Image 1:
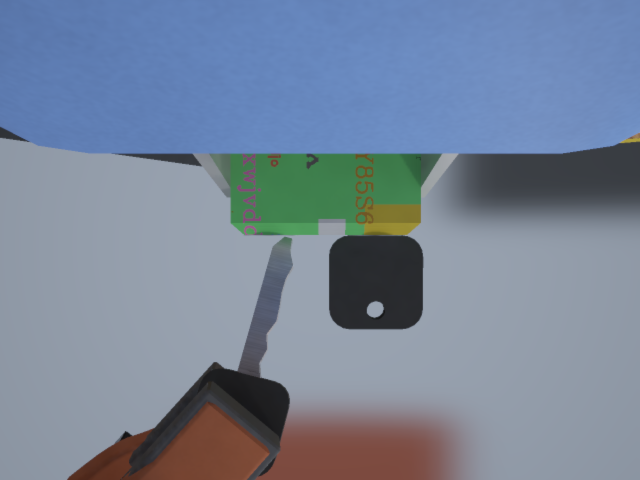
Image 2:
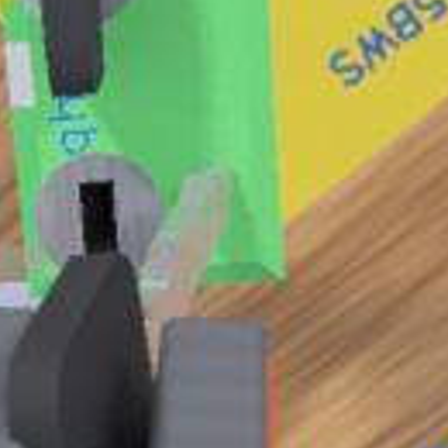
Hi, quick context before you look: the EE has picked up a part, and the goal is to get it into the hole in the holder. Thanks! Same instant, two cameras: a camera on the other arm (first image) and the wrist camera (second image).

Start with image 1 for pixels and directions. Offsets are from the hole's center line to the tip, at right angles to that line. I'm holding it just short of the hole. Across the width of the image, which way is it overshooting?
To the right.
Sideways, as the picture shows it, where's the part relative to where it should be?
Too far right
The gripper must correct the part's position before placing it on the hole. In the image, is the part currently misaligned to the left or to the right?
To the right
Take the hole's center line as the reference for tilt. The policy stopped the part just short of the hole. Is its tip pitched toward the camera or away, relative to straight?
Its tip is pitched away from the camera.
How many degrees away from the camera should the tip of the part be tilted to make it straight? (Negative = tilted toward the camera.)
-13°
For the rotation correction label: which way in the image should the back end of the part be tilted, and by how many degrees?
Right, 15°
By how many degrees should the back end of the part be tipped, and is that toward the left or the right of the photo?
15°, toward the right.
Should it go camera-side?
Yes.
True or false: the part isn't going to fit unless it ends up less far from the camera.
True
